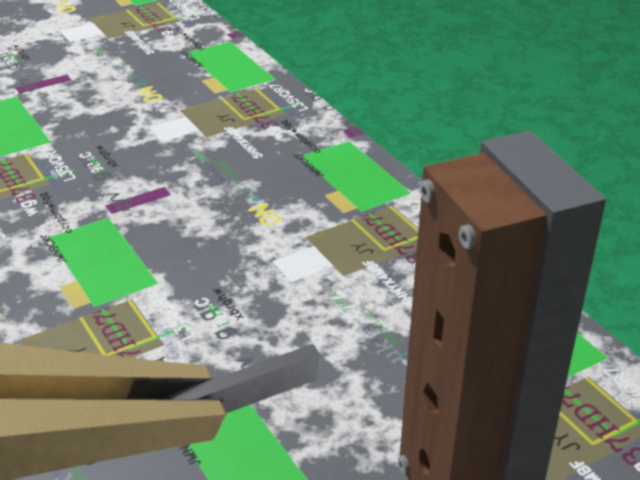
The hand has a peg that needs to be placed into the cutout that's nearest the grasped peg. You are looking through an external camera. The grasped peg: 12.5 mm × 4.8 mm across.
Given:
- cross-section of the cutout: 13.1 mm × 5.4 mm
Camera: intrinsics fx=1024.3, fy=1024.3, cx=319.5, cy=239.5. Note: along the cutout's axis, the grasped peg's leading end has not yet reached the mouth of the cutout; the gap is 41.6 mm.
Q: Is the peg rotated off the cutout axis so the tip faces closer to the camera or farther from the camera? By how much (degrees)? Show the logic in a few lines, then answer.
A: Tip at (316, 361)
30 mm back along its center line: (229, 393)
If it were straight, that would be at (226, 386)
The difference has a component of 1.2 px closer to the camera
At about 0.63 px/mm, that's 1.2 / 0.63 = 1.9 mm
Its rear end leans asin(1.9 / 30) = 4° that way, so its tip points farther from the camera
Answer: Farther, 4°
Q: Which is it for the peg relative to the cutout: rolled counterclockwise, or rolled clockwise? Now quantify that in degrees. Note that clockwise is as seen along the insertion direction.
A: Clockwise, 6°
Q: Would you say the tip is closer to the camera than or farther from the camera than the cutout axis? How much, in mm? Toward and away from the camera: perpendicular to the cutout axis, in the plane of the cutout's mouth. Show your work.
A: Tip at (316, 361), cutout at (438, 328)
Gap along the axis ≈ 41.6 mm
Pushed straight in, it lands at (432, 328)
Its miss has a component of 5.3 px farther from the camera
Scale that way ≈ 1.2 px/mm
Offset = 5.3 / 1.2 = 4.4 mm
Answer: Farther, 4.4 mm
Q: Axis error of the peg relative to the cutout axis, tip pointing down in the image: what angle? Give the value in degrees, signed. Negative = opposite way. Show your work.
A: Tip at (316, 361)
30 mm back along its center line: (229, 393)
If it were straight, that would be at (226, 386)
The difference has a component of 6.9 px down in the image
At about 3.28 px/mm, that's 6.9 / 3.28 = 2.1 mm
Its rear end leans asin(2.1 / 30) = 4° that way, so its tip points up in the image
Answer: -4
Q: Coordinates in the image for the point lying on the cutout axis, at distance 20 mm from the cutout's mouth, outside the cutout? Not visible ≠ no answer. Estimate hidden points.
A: (382, 344)
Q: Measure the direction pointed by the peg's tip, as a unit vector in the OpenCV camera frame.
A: [0.88, -0.28, 0.38]
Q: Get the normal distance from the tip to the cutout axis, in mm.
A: 4.5 mm
